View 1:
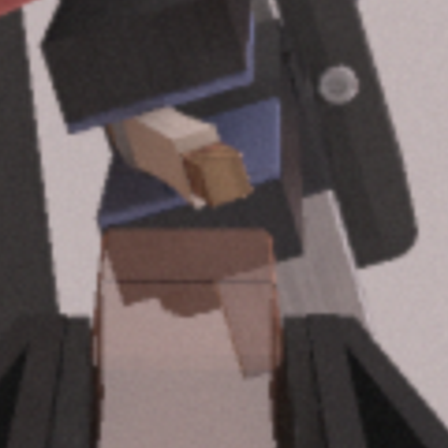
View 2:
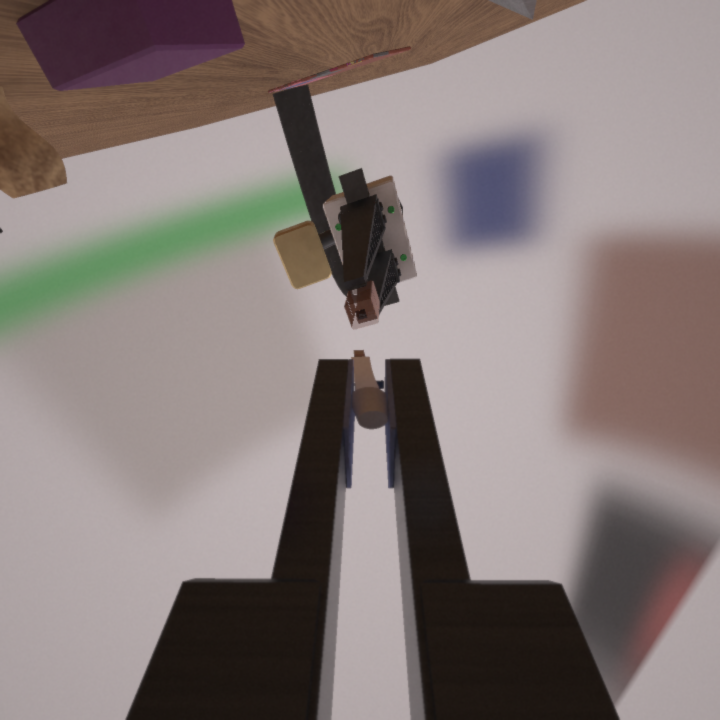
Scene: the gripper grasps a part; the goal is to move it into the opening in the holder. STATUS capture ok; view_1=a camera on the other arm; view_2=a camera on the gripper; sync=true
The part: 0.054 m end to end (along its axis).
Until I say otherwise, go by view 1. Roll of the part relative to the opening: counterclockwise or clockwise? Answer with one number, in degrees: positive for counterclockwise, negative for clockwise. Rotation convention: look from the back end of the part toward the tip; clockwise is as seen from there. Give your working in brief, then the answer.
Across its tip, its midline runs from [205, 186] to [246, 172]
Matched to the opening, that would run from [204, 180] to [247, 178]
So it's rolled about 17° clockwise
So: -17
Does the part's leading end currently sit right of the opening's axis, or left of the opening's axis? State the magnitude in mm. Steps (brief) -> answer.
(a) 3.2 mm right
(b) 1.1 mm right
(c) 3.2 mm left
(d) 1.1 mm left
Tip at [226, 179], opening at [186, 308]
Gap along the axis ≈ 29.1 mm
Pushed straight in, it lands at [233, 307]
Its miss has a component of 46.4 px right
Scale that way ≈ 14.39 px/mm
Offset = 46.4 / 14.39 = 3.2 mm
So: a
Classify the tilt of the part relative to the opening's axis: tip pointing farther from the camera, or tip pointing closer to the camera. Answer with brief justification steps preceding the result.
Tip at [226, 179]
50 mm back along its center line: [132, 123]
If it were straight, that would be at [218, 29]
The difference has a component of 86.8 px farther from the camera
At about 9.49 px/mm, that's 86.8 / 9.49 = 9.1 mm
Its back end leans asin(9.1 / 50) = 10° that way, so its tip points closer to the camera
So: closer
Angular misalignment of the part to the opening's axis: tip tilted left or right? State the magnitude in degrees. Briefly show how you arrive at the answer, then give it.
Tip at [226, 179]
50 mm back along its center line: [132, 123]
If it were straight, that would be at [218, 29]
The difference has a component of 88.5 px left
At about 9.83 px/mm, that's 88.5 / 9.83 = 9.0 mm
Its back end leans asin(9.0 / 50) = 10° that way, so its tip points right
So: 10 deg right
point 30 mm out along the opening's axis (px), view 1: [186, 177]
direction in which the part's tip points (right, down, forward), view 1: [0.18, 0.03, -0.98]
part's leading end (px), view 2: [358, 354]
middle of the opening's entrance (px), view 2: [361, 314]
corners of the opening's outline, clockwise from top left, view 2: [355, 311], [364, 308], [367, 317], [358, 320]
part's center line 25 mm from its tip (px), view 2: [363, 377]
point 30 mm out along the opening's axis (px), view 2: [355, 347]
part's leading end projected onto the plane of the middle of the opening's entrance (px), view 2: [363, 321]
